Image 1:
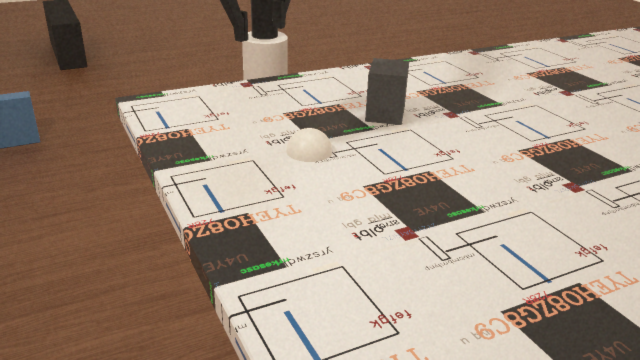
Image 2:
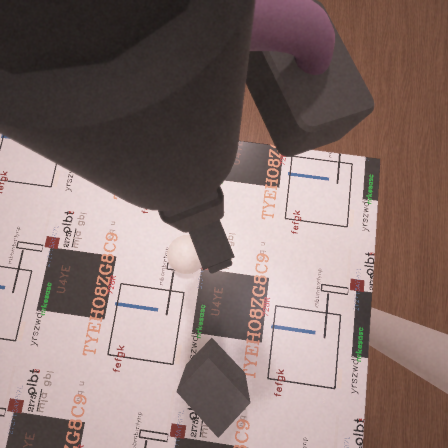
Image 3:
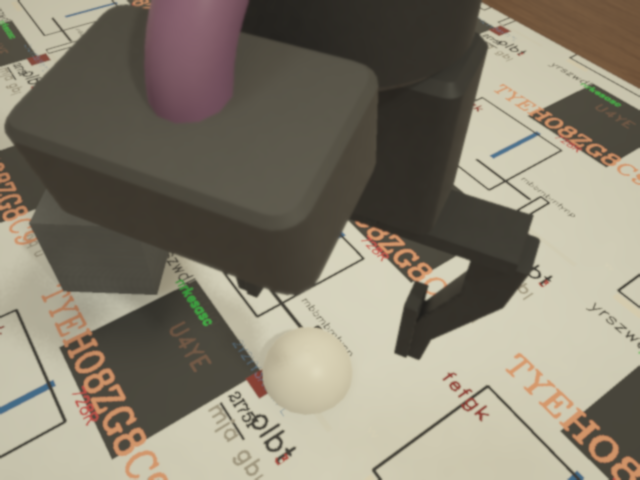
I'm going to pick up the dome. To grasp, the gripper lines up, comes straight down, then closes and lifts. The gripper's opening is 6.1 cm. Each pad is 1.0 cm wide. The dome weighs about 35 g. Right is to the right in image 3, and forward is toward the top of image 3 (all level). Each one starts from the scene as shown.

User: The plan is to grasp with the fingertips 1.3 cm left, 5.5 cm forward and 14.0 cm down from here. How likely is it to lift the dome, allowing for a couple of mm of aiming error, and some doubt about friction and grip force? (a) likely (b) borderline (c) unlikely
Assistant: b

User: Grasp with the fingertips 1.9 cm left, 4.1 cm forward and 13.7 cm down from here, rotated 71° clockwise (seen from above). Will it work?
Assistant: No

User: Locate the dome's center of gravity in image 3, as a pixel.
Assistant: (307, 363)

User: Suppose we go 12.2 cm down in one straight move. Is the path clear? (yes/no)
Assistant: yes

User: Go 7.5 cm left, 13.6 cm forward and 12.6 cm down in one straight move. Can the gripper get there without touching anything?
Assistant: No

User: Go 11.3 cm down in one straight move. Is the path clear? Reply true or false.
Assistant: true
